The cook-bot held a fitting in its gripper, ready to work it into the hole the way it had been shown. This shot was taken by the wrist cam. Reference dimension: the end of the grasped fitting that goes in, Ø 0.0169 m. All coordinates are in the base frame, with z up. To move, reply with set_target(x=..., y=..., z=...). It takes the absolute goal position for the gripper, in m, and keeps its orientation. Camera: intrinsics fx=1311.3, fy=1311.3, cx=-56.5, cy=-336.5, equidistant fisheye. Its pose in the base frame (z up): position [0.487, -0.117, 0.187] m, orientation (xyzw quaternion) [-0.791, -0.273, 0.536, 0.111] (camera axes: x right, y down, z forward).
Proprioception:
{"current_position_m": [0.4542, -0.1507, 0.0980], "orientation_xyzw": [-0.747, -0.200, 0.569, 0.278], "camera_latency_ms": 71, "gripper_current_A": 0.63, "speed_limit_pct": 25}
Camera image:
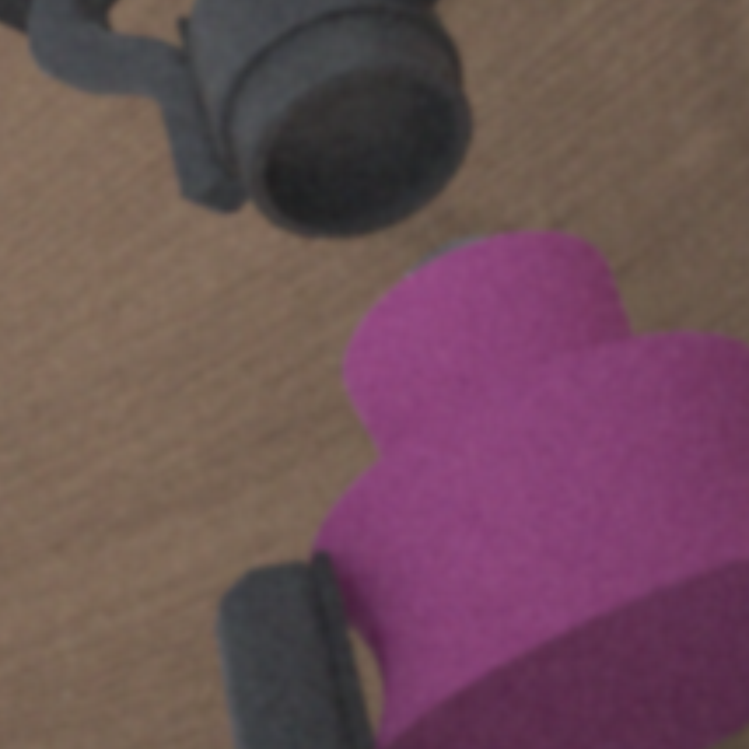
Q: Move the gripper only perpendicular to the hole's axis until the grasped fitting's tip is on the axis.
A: set_target(x=0.4532, y=-0.1529, z=0.1007)
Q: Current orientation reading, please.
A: [-0.747, -0.200, 0.569, 0.278]
